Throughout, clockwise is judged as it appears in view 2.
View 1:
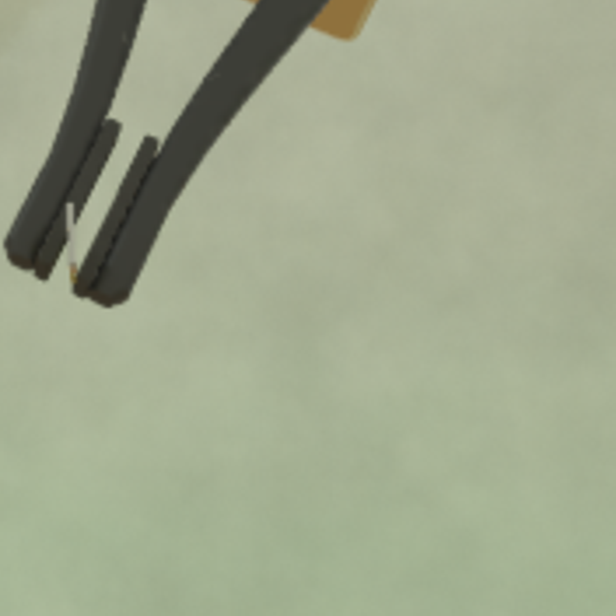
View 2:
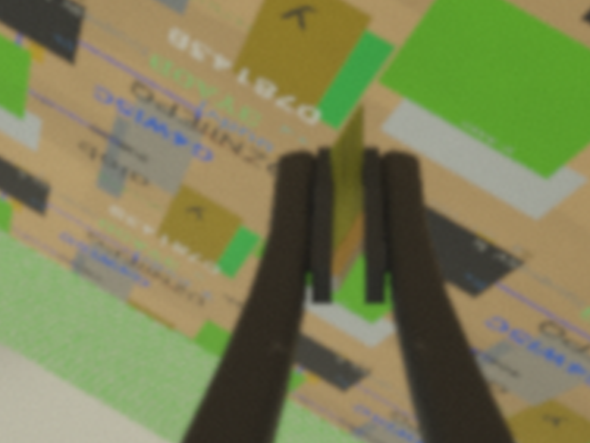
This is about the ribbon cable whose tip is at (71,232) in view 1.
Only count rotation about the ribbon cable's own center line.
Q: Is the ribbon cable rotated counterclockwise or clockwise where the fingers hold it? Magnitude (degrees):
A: 27° clockwise

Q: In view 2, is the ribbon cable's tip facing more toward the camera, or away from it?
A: away

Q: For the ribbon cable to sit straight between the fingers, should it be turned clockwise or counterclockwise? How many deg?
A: 27° counterclockwise
